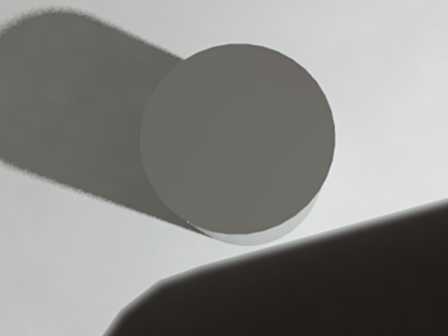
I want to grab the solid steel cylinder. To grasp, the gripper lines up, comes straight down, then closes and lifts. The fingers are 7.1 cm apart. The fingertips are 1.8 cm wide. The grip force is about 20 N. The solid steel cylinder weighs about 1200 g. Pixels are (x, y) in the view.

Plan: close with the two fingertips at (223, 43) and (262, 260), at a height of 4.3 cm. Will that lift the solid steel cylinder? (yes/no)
yes
